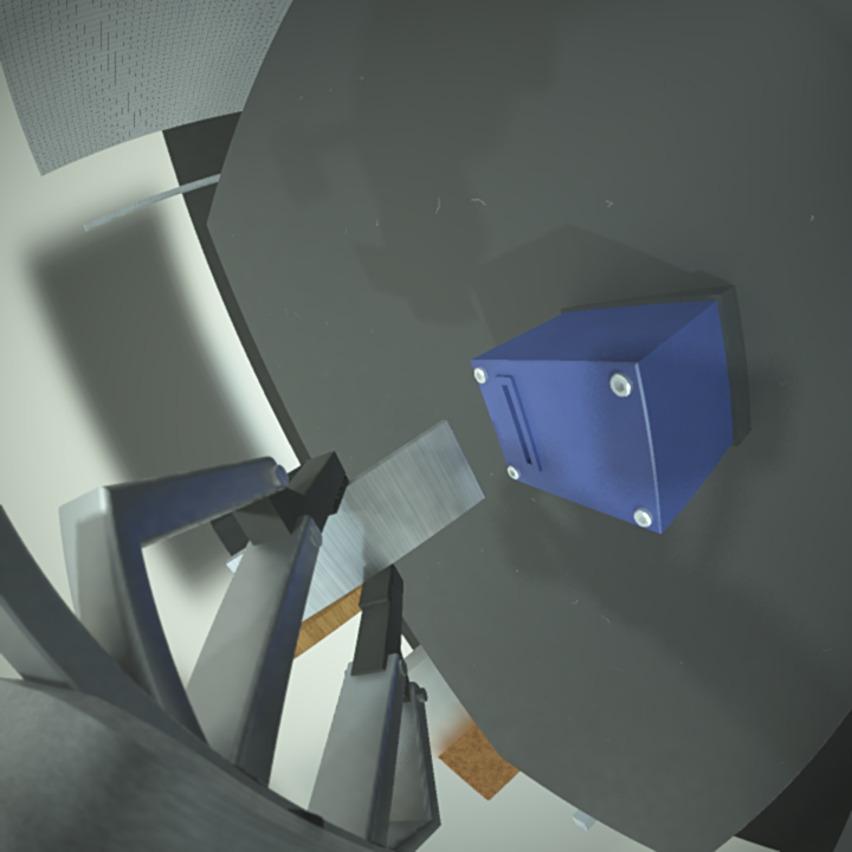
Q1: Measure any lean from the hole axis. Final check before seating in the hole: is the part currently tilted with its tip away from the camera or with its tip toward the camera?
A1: It is tilted with its tip 6° toward the camera.

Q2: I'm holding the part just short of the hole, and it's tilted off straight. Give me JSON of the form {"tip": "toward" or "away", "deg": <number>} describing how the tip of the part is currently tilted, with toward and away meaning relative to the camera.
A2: {"tip": "toward", "deg": 6}

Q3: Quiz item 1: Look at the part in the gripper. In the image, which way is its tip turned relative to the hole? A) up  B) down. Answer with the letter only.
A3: A

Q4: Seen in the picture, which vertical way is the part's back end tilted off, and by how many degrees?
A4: Down, 3°

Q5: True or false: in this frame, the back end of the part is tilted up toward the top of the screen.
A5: False
